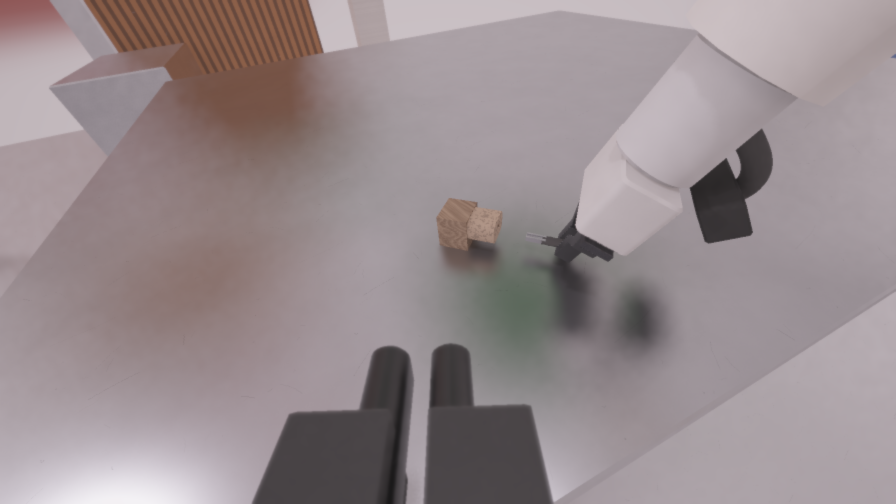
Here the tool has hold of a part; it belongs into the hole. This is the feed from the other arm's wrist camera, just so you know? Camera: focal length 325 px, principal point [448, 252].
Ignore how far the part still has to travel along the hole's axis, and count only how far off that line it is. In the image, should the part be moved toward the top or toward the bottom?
Top

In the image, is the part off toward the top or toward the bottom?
Bottom

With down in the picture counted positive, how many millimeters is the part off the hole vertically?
5.2 mm
